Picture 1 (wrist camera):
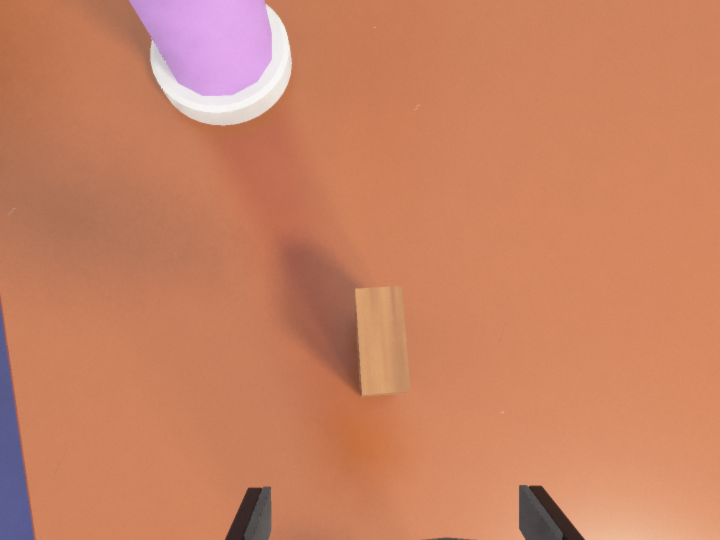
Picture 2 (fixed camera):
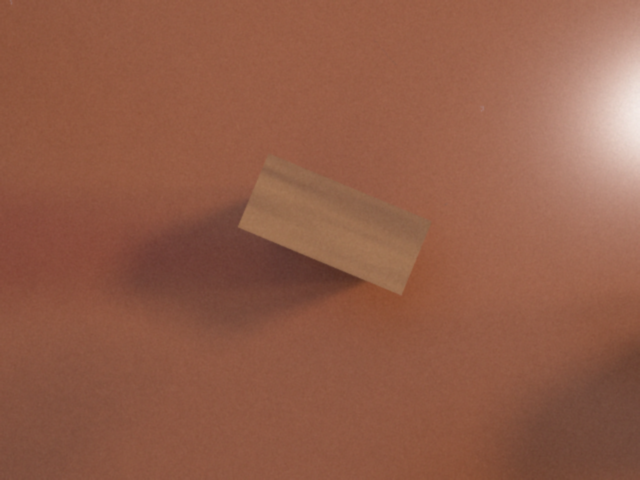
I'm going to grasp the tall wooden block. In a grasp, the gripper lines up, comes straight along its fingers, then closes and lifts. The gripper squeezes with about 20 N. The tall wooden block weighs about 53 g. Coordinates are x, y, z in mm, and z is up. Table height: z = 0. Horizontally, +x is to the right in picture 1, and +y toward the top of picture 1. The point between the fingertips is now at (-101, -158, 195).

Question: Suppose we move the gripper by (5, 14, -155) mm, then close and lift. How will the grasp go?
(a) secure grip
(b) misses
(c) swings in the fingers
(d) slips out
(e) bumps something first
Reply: b

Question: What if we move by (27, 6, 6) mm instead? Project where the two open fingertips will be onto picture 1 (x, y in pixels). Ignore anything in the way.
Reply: (380, 487) and (634, 485)

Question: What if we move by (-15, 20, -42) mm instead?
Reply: (246, 418) and (433, 417)

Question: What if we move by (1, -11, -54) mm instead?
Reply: (295, 514) and (477, 513)

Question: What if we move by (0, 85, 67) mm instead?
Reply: (232, 36) and (598, 36)

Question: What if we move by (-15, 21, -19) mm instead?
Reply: (231, 419) and (443, 418)

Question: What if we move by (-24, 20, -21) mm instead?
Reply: (202, 420) and (413, 419)
